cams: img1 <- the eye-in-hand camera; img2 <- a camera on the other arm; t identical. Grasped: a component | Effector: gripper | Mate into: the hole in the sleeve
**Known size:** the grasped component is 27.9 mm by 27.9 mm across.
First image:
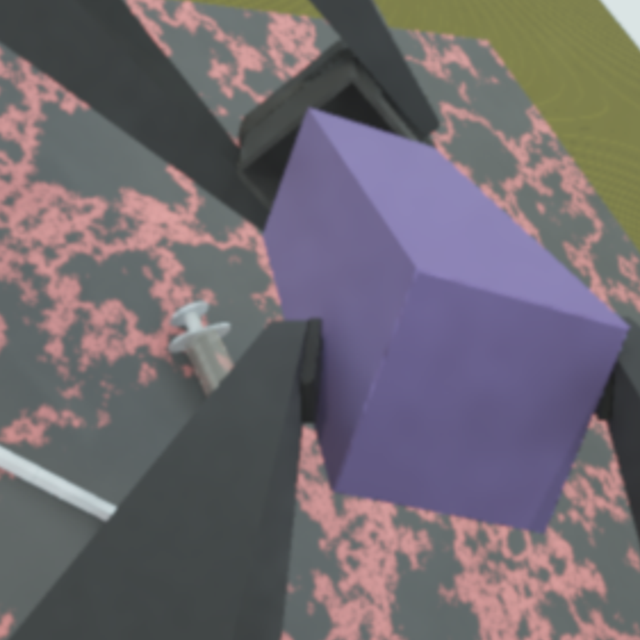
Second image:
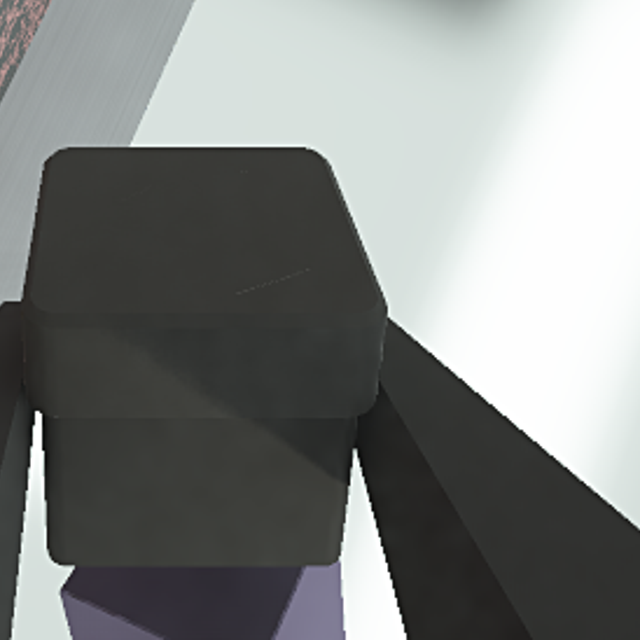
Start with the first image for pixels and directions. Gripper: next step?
Swing the component's tail end 8.2 deg left and 2.5 deg farther from the camera, pivoting on its leading end. Twist it 30.2 deg clockwise, as seen from its tail end. Move the component 2 mm farther from the camera. Then slide it straight in.
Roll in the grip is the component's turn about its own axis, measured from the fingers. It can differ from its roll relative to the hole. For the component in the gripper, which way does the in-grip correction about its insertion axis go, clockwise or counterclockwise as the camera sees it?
counterclockwise
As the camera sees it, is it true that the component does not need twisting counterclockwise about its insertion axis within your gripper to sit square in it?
No
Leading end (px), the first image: (349, 191)
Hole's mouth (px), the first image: (342, 178)
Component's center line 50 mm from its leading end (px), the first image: (408, 287)
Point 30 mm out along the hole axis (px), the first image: (348, 233)
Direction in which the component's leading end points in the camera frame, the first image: [-0.22, -0.20, 0.95]
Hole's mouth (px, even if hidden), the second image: (186, 452)
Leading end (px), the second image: (201, 541)
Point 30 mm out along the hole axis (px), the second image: (181, 612)
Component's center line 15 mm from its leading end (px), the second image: (212, 613)
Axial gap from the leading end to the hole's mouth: 14 mm
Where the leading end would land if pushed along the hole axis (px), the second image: (204, 460)
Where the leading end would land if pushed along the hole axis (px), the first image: (346, 168)
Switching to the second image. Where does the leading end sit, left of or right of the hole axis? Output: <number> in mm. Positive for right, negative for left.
2
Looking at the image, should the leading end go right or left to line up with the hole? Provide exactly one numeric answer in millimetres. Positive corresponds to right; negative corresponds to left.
-2
